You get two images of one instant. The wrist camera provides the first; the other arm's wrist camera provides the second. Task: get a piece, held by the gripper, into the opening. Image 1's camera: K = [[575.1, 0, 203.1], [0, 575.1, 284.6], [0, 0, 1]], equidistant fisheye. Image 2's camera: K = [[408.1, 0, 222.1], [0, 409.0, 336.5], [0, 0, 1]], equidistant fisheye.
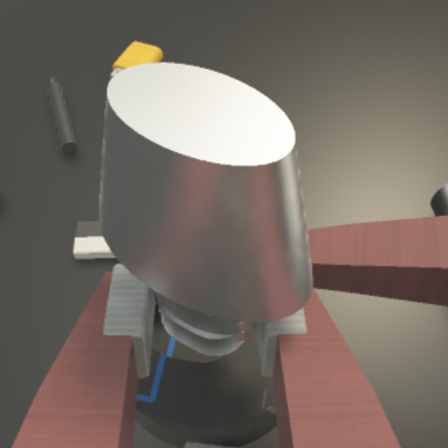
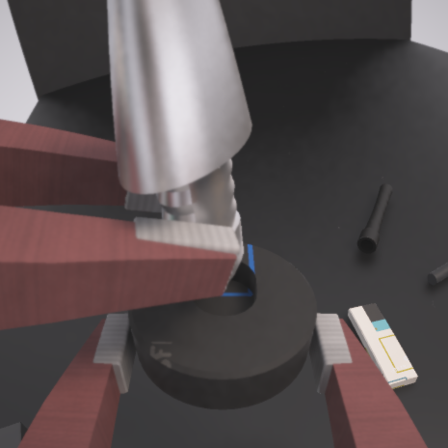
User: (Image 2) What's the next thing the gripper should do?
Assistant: Swing the piece's back end 6° right, pivoting on its tip. Turn it 19° counterclockwise, as seen from its back end. Move the piece 4 mm right and 4 mm away from the camera. Then slide it straight in.

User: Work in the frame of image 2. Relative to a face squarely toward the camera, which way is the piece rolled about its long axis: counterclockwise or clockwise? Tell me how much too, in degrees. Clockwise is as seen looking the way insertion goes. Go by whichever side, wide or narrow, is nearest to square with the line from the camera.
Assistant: 27° clockwise

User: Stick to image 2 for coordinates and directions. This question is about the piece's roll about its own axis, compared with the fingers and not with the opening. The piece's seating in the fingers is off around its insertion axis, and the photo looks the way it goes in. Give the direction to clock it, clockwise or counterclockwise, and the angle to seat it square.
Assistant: counterclockwise, 31°

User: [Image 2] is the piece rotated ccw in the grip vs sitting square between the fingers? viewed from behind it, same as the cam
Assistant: no
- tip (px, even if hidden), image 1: (204, 320)
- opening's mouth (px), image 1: (191, 327)
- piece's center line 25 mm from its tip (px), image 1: (203, 270)
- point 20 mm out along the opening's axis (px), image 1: (188, 285)
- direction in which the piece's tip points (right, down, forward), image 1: [0.02, 0.44, 0.90]
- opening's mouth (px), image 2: (224, 285)
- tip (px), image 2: (210, 263)
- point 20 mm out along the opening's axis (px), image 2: (224, 228)
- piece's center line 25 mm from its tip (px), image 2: (196, 179)
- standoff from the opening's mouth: 12 mm
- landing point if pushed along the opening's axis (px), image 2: (211, 295)
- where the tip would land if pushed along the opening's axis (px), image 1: (205, 342)

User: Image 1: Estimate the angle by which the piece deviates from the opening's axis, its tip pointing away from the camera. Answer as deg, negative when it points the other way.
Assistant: +6

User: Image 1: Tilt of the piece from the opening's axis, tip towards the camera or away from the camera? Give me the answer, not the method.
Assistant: away

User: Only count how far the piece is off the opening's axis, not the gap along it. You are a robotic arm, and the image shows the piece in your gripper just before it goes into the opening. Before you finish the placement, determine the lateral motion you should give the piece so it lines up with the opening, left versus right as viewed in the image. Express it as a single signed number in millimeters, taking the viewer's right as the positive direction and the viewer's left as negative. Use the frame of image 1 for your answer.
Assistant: -3 mm

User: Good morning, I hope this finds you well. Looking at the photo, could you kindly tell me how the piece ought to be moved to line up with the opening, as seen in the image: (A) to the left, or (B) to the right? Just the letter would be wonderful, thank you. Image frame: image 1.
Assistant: A
